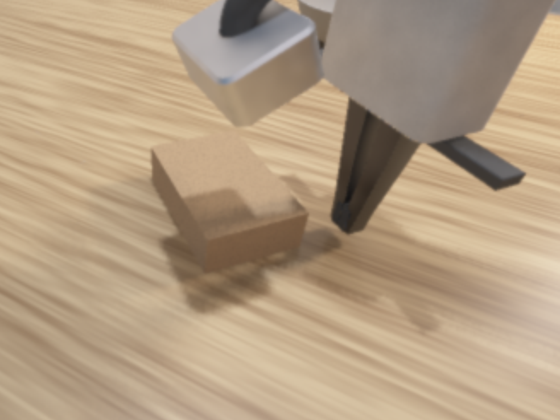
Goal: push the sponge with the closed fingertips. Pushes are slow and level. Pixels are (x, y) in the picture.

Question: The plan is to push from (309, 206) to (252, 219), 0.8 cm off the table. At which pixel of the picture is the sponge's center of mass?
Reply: (221, 193)

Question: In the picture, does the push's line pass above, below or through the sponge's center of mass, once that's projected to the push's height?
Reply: Below it

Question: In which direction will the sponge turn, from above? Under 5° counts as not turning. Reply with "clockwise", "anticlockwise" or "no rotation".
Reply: clockwise
